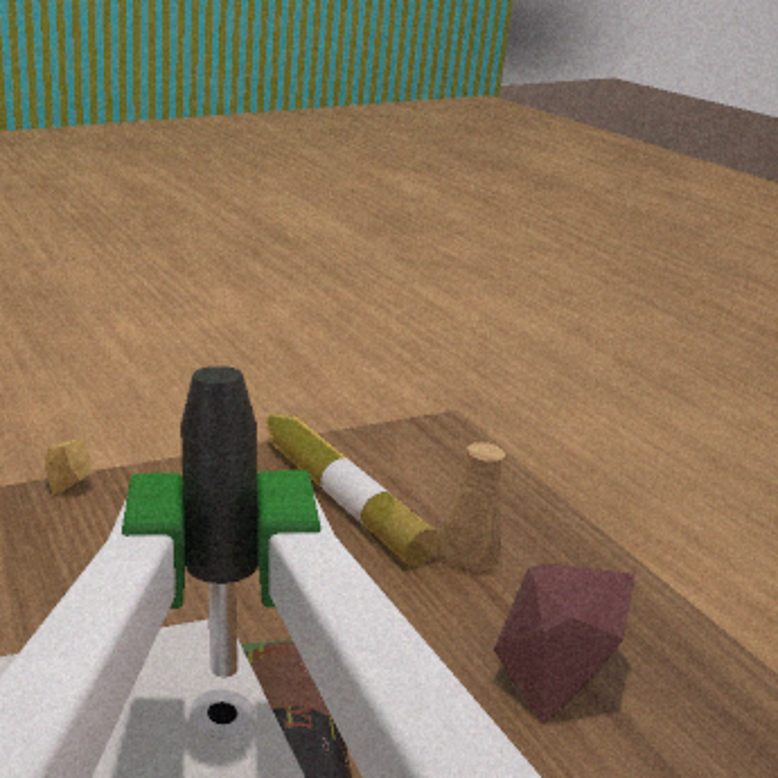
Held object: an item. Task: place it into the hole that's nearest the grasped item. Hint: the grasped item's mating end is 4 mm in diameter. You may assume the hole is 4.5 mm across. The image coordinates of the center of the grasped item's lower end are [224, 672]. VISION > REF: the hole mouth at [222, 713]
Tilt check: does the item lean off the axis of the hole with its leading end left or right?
right

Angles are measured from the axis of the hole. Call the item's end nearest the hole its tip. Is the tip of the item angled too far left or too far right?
Too far right

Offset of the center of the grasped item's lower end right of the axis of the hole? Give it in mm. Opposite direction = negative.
0.0

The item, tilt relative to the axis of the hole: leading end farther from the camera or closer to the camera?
closer
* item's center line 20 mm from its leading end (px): [221, 551]
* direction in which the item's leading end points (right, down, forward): [0.03, 0.94, 0.33]
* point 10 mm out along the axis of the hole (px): [224, 661]

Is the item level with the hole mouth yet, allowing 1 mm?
no
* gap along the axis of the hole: 8.0 mm
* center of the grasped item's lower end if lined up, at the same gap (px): [224, 672]
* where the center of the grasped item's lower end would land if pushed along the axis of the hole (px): [222, 713]
